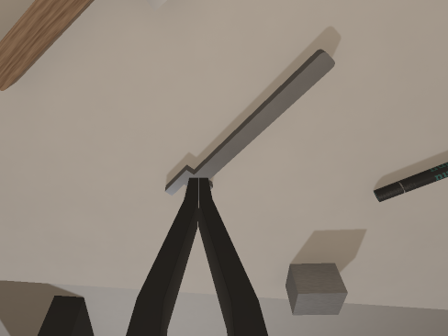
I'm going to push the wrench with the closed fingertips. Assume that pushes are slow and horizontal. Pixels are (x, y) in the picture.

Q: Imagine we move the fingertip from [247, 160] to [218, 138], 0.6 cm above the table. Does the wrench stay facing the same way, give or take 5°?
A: No
